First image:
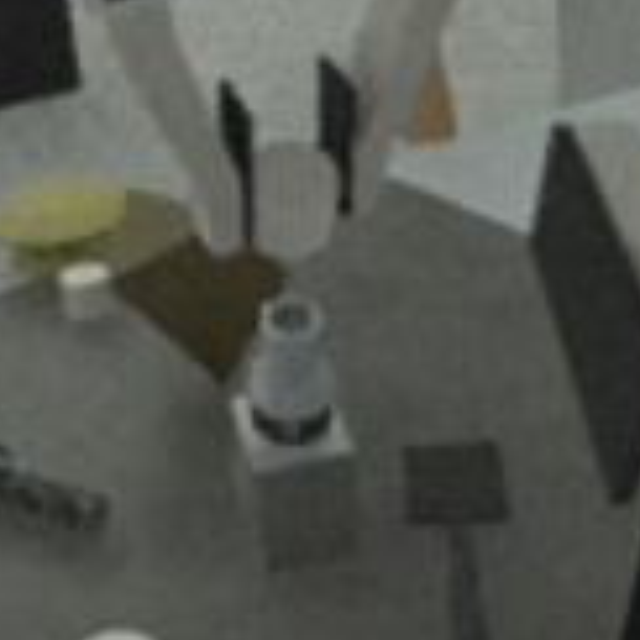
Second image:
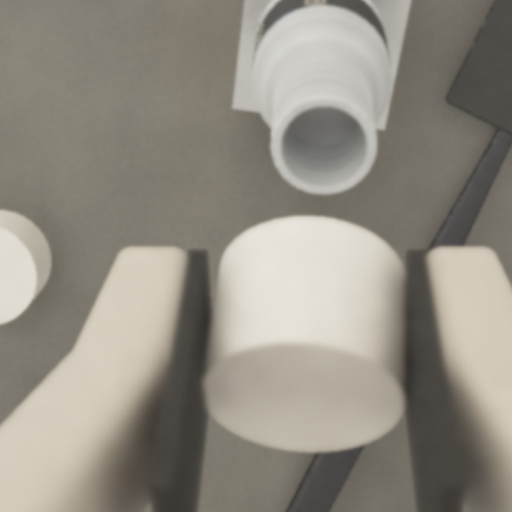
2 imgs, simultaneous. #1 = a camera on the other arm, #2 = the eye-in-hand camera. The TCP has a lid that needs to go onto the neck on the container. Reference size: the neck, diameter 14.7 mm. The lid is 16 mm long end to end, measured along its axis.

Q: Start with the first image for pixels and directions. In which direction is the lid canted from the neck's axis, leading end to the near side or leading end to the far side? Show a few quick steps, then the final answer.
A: Leading end at x=286, y=219
10 mm back along its center line: x=289, y=196
If it were straight, that would be at x=286, y=184
The difference has a component of 9.2 px to the near side
At about 2.81 px/mm, that's 9.2 / 2.81 = 3.3 mm
Its back end leans asin(3.3 / 10) = 19° that way, so its leading end points to the far side
Final answer: Far side
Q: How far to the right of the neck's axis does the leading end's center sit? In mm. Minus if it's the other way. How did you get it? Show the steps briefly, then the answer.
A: Leading end at x=286, y=219, neck at x=291, y=317
Gap along the axis ≈ 33.2 mm
Pushed straight on, it lands at x=286, y=321
Its miss has a component of 5.1 px left
Scale that way ≈ 4.02 px/mm
Offset = 5.1 / 4.02 = 1.3 mm
Final answer: -1.3
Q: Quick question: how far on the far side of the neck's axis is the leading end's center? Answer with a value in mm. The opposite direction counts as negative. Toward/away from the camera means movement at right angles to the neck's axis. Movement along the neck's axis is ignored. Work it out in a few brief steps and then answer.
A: The first image: leading end at x=286, y=219, neck at x=291, y=317
The second image: leading end at x=312, y=278, neck at x=324, y=147
Let g be the gap along the axis, d the offset away from the first image's camera, and s the offset to the right in the first image
s ≈ -1.3 mm
In the first image it looks 22.5 mm out along the axis: 0.71 g + 0.71 d = 22.5
In the second image it looks 14.4 mm out along the axis: 0.42 g - 0.82 d + 0.4 s = 14.4
Solving: g = 33.0 mm, d = -1.3 mm
Final answer: -1.3
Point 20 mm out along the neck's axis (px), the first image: x=291, y=257
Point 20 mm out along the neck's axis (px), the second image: x=326, y=216
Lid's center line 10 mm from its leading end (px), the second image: x=306, y=350
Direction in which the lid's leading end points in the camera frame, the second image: [0.07, -0.82, 0.57]
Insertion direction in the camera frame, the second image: [0.00, -0.58, 0.81]
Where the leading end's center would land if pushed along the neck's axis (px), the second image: x=311, y=152
